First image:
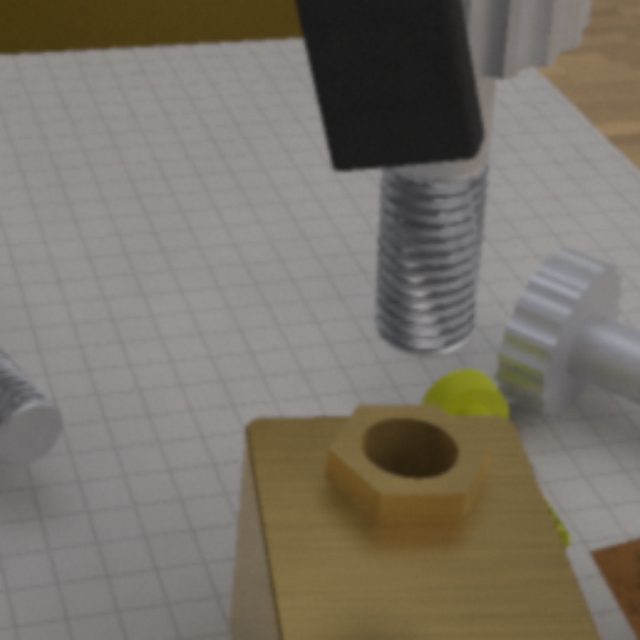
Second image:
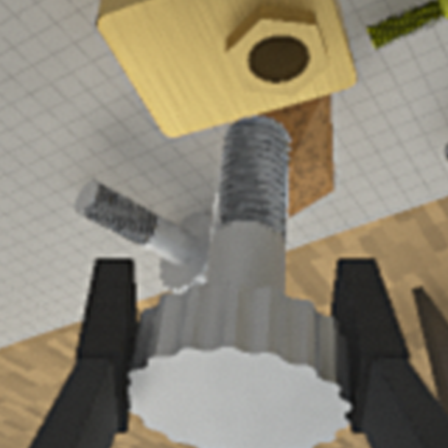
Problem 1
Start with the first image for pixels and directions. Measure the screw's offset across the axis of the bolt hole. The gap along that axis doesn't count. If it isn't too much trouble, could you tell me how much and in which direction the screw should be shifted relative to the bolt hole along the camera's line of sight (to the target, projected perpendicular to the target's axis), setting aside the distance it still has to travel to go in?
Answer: 9.2 mm away from the camera

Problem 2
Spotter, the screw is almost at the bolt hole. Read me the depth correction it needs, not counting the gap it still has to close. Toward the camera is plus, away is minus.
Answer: -9.2 mm

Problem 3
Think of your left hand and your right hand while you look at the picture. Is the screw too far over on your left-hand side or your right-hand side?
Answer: It's too far over on the left-hand side.

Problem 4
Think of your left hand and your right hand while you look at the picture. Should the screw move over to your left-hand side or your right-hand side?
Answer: It should move over to the right-hand side.

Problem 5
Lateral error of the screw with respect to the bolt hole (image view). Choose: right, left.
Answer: Left

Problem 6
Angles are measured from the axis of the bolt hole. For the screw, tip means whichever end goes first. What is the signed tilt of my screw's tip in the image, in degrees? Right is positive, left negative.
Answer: 4°

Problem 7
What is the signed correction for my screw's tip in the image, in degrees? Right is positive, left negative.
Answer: -4°

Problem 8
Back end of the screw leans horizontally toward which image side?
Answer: Left

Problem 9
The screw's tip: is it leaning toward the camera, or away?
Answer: away

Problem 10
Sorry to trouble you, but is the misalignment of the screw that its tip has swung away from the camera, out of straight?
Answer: Yes

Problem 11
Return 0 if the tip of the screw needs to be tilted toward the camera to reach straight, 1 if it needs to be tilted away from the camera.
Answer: 0
